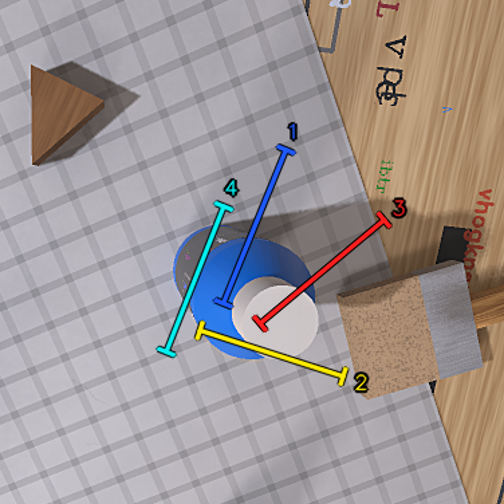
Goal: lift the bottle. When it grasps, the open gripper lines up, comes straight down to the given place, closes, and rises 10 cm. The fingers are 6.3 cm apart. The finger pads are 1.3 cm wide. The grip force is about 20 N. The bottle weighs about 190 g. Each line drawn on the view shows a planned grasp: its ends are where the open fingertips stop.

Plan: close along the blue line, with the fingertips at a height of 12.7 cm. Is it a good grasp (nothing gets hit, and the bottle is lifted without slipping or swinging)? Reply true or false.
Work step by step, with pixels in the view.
Open fingertips: (223, 303) and (285, 149)
Way in: a finger hits the bottle at (243, 332).
Answer: false
